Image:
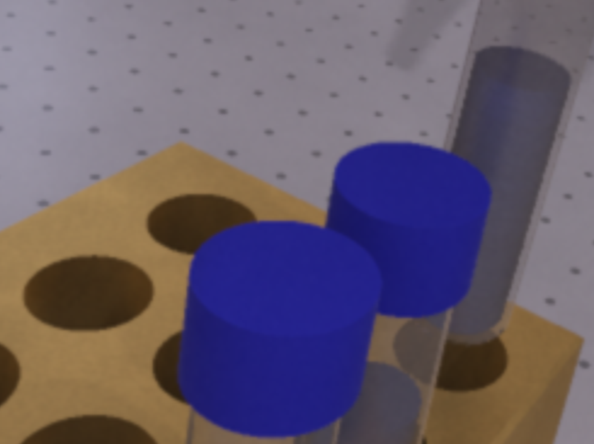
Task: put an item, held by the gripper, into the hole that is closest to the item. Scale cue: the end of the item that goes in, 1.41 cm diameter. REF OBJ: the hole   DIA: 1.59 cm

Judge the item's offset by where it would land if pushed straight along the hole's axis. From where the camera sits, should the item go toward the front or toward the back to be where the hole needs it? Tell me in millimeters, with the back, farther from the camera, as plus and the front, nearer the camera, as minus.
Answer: +1.5 mm
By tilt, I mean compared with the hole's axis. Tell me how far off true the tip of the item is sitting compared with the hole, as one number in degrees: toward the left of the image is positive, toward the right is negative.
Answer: 2°
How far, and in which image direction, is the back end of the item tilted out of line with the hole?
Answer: 2° to the right
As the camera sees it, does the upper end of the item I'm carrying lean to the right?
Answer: Yes
